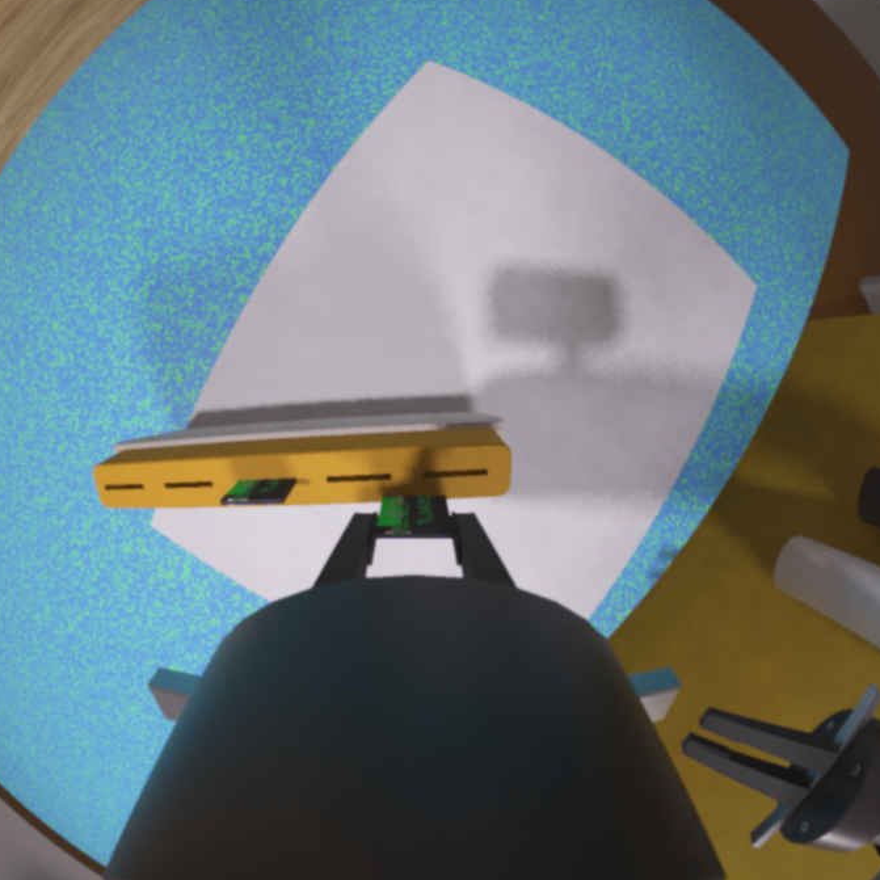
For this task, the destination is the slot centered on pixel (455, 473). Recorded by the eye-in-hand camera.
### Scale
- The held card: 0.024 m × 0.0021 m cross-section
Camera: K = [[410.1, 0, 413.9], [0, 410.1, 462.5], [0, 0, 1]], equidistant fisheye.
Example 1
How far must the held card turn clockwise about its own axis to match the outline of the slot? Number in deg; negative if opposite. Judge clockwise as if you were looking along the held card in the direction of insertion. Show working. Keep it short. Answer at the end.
Across its leading end, its midline runs from (382, 497) to (445, 497)
Matched to the slot, that would run from (382, 498) to (445, 496)
So it's rolled about 2° clockwise
So: -2

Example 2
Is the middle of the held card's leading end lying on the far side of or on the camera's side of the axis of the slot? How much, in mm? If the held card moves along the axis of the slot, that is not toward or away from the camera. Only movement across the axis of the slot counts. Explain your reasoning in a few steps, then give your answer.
Leading end at (414, 497), slot at (455, 473)
Gap along the axis ≈ 0.5 mm
Pushed straight in, it lands at (414, 497)
Its miss has a component of 15.1 px away from the camera
Scale that way ≈ 2.46 px/mm
Offset = 15.1 / 2.46 = 6.1 mm
So: 6.1 mm to the far side

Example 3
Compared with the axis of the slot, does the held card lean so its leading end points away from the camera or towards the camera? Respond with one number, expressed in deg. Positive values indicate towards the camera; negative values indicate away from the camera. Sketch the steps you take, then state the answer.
Leading end at (414, 497)
30 mm back along its center line: (414, 533)
If it were straight, that would be at (416, 536)
The difference has a component of 3.4 px towards the camera
At about 2.81 px/mm, that's 3.4 / 2.81 = 1.2 mm
Its rear end leans asin(1.2 / 30) = 2° that way, so its leading end points away from the camera
So: -2

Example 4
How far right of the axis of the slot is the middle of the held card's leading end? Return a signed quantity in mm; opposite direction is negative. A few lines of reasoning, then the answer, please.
Leading end at (414, 497), slot at (455, 473)
Gap along the axis ≈ 0.5 mm
Pushed straight in, it lands at (414, 497)
Its miss has a component of 45.1 px left
Scale that way ≈ 2.66 px/mm
Offset = 45.1 / 2.66 = 17.0 mm
So: -17.0

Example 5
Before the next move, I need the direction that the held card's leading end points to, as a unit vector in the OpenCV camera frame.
[0.00, -0.29, 0.96]

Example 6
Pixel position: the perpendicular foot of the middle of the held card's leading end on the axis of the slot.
(455, 474)
